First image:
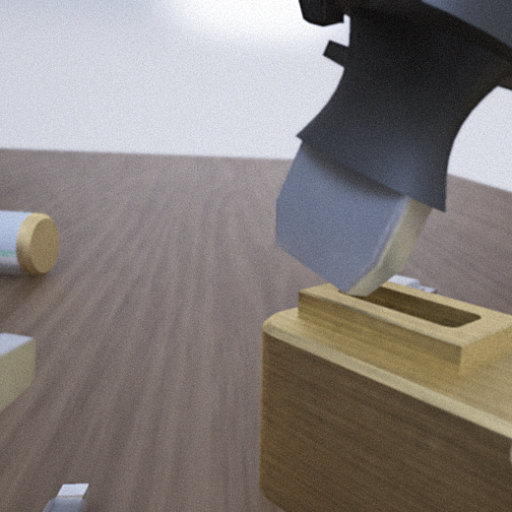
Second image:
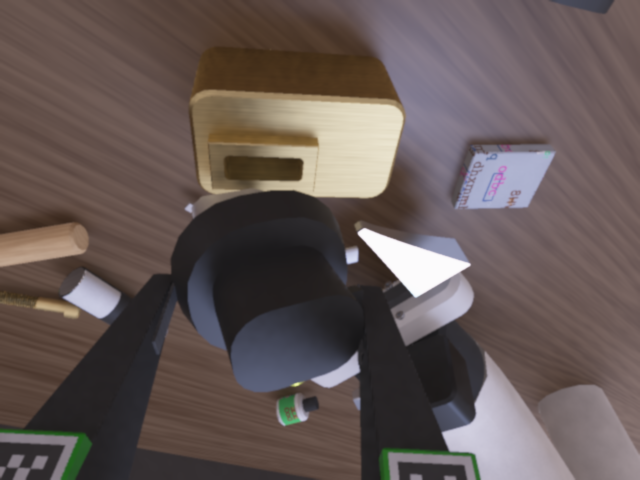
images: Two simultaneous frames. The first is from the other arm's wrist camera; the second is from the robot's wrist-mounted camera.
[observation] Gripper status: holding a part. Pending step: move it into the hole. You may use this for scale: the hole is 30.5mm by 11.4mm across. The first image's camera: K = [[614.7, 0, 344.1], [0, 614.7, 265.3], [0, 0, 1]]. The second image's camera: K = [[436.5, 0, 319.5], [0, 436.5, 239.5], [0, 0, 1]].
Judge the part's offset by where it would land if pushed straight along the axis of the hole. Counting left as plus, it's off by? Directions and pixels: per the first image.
17.9 mm
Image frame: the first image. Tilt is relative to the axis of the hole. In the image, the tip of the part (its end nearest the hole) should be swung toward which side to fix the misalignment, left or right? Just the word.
right
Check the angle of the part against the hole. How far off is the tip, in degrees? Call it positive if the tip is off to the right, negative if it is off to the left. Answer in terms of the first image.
-22°
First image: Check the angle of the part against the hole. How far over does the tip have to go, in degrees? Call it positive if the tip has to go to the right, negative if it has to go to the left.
+22°
